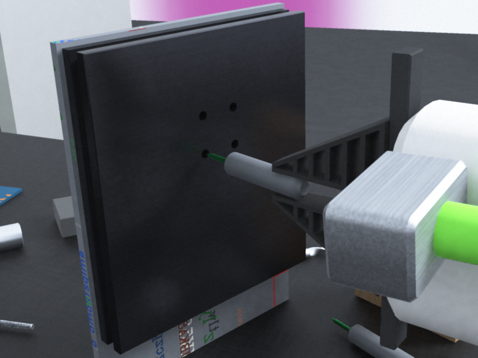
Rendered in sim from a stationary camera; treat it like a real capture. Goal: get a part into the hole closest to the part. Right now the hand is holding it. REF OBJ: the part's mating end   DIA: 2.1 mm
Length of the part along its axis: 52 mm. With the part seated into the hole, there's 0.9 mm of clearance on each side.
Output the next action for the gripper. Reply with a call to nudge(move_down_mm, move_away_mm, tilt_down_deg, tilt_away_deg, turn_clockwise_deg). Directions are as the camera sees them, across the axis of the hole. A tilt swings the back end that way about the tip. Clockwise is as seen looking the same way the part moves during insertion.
nudge(0.1, 0.6, 0, 0, 0)
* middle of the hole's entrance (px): [205, 153]
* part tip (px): [206, 154]
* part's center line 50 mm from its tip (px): [300, 187]
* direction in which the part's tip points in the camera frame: [-0.68, -0.25, 0.69]
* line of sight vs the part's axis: 43°
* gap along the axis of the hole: 1.4 mm
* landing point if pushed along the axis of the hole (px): [204, 153]
